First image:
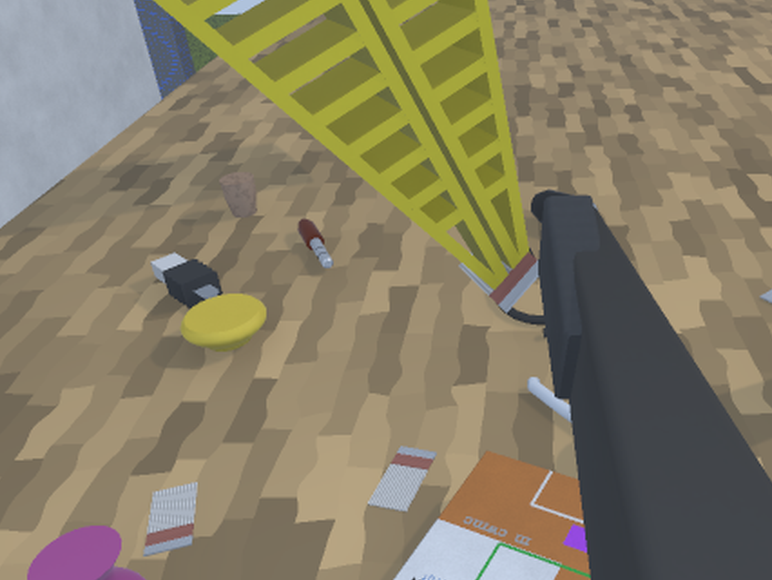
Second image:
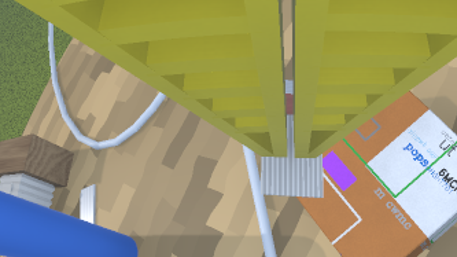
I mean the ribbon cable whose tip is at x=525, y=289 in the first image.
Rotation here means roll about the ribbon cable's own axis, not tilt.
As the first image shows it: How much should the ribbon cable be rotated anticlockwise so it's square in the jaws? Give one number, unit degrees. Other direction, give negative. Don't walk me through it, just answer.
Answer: -16
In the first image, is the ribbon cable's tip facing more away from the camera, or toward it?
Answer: Toward
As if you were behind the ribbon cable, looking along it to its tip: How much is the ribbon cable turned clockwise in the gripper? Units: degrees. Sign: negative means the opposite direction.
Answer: 16
